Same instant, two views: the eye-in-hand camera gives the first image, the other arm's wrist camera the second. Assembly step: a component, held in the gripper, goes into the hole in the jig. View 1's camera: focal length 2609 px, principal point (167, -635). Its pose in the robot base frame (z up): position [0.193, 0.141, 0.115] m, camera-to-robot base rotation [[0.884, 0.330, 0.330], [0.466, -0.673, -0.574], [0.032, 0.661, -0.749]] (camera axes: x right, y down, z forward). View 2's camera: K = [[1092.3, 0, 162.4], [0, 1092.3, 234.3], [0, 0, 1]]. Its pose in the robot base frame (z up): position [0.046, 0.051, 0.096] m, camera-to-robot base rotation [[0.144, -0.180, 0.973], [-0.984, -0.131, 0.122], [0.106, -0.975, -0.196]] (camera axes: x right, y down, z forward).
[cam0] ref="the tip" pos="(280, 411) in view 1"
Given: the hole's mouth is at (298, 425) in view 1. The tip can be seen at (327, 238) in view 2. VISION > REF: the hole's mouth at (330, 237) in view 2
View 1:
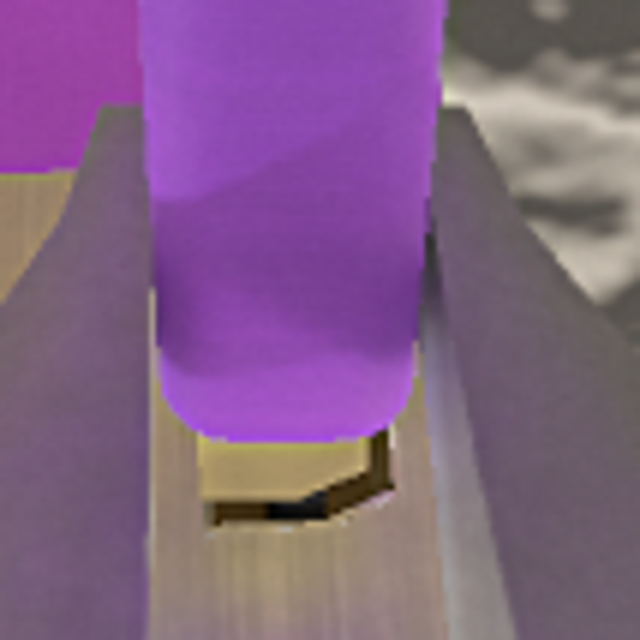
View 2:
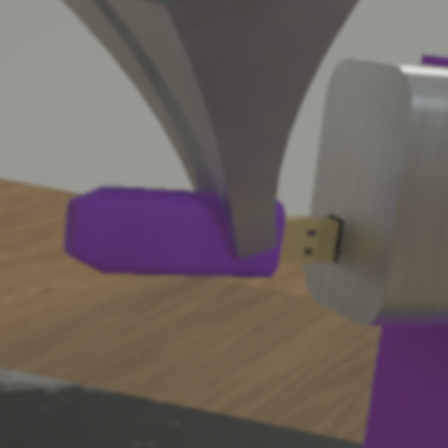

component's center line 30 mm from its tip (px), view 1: (286, 26)
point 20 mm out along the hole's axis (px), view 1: (310, 183)
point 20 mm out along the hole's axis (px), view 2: (234, 233)
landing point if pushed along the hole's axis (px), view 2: (332, 238)
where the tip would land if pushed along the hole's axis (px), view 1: (280, 423)
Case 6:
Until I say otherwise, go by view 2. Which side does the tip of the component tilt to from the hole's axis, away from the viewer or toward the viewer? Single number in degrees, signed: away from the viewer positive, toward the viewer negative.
1
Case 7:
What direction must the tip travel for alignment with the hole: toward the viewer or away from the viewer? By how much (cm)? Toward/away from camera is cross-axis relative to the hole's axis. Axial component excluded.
away, 0.1 cm
